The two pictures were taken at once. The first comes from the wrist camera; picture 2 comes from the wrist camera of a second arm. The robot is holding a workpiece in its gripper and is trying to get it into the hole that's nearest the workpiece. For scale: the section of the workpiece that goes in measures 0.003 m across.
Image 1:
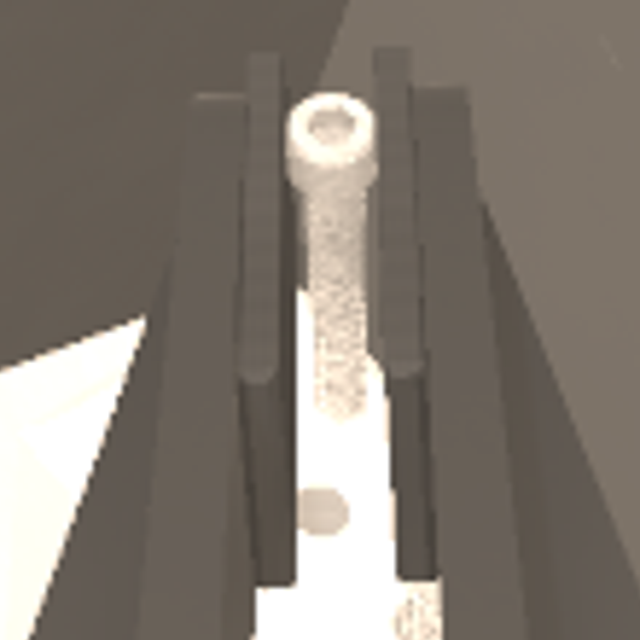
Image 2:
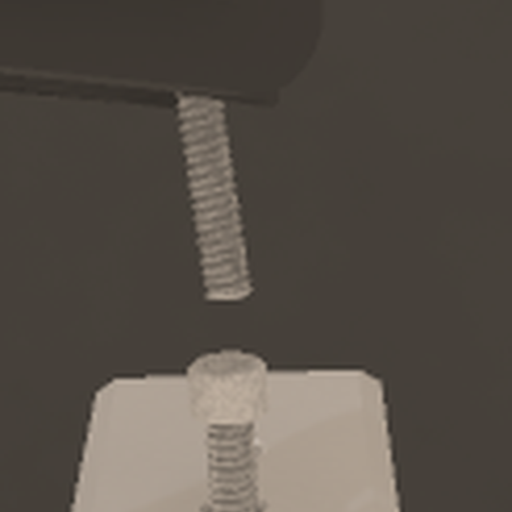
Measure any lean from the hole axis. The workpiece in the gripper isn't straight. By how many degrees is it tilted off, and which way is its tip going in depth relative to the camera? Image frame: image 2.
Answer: 5°, tip toward the camera
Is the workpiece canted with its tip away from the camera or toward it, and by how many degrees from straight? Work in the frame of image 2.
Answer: Tip toward the camera, 5°
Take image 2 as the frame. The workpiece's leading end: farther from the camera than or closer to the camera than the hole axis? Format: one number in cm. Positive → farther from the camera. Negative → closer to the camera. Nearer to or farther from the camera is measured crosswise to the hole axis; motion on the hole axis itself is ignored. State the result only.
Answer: -0.01
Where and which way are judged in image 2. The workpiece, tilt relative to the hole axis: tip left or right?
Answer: right
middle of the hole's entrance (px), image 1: [320, 507]
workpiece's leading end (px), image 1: [341, 402]
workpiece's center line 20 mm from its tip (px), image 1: [332, 175]
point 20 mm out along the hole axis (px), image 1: [359, 297]
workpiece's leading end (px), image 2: [229, 294]
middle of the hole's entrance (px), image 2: [236, 448]
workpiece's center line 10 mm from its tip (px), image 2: [204, 136]
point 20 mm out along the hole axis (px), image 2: [221, 144]
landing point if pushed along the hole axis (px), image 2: [236, 448]
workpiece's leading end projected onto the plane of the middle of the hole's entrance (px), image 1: [321, 507]
